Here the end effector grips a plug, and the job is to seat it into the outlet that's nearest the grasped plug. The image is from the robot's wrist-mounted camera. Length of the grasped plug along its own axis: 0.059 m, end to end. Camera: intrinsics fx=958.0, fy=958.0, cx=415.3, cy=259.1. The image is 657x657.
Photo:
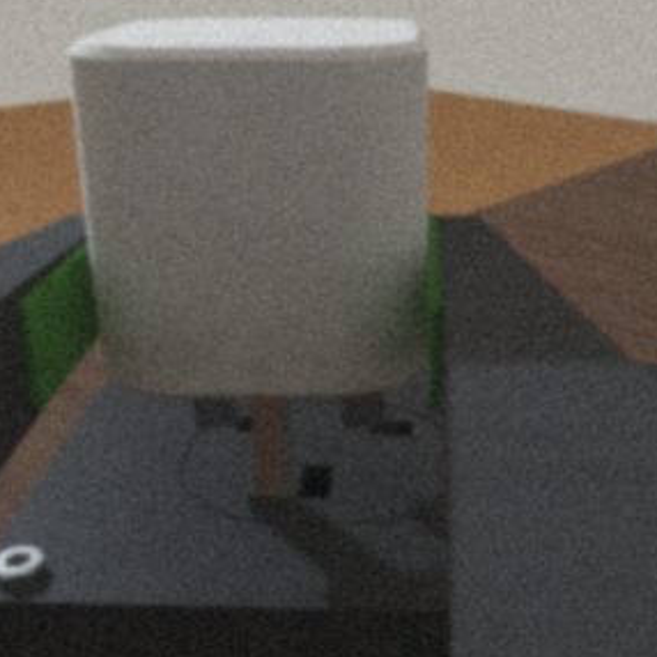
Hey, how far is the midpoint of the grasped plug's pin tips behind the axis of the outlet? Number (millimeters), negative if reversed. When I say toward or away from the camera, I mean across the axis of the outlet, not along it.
-12.2
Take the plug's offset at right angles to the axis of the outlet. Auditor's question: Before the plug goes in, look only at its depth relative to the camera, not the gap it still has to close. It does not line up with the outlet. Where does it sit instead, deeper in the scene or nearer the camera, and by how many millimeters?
Nearer the camera, 12.2 mm
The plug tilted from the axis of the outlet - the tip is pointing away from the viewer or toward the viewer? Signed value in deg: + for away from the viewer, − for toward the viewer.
0
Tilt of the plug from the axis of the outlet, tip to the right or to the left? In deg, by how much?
Right, 2°
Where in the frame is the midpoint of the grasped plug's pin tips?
(282, 454)
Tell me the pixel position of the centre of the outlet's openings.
(321, 455)
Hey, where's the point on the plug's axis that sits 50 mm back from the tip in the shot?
(265, 103)
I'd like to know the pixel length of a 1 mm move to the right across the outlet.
6.4
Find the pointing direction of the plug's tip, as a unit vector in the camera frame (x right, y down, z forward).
[0.00, 0.95, 0.32]
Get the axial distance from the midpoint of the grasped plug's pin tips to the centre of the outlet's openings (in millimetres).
7.6 mm
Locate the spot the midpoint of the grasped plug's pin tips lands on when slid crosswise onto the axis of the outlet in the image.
(321, 412)
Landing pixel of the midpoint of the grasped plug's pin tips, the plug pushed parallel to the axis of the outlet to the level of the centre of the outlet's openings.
(283, 500)
